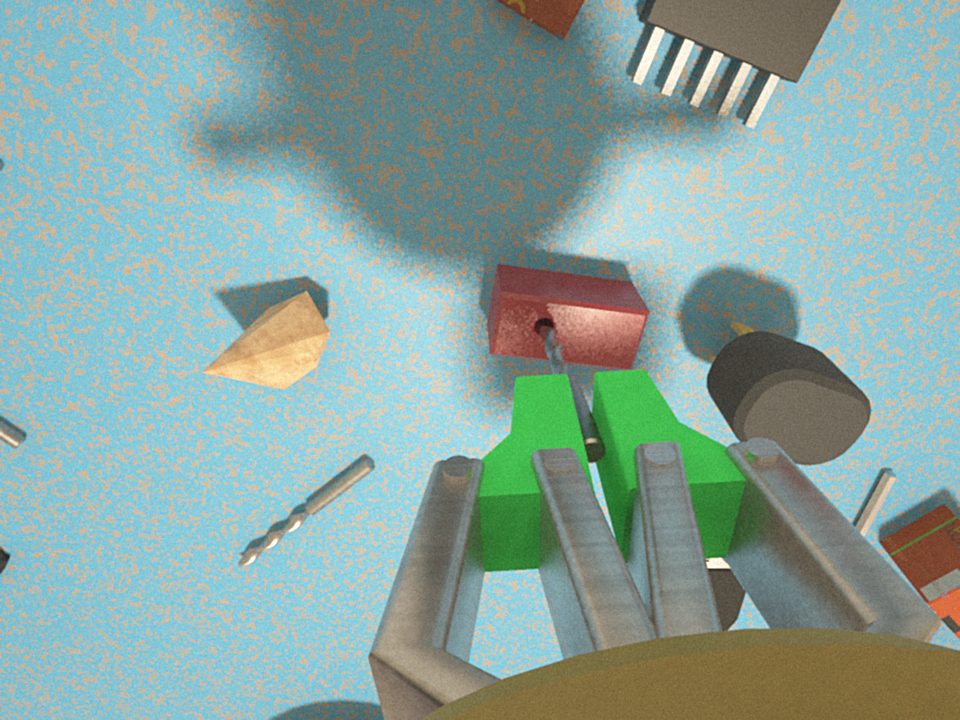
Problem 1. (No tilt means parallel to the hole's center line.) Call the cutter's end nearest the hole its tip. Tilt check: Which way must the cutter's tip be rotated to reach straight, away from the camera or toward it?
The tip must be rotated 8° toward the camera.
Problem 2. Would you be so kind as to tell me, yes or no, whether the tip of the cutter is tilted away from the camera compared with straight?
Yes
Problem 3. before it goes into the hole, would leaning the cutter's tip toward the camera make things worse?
no
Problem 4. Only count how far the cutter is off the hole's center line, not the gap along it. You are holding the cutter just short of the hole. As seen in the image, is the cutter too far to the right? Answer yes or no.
Yes
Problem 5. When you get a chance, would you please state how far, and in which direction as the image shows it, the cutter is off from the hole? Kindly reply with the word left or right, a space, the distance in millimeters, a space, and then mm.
right 0.9 mm
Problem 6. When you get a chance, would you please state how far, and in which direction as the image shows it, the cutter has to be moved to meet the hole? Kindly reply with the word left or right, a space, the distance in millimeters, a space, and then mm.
left 0.9 mm
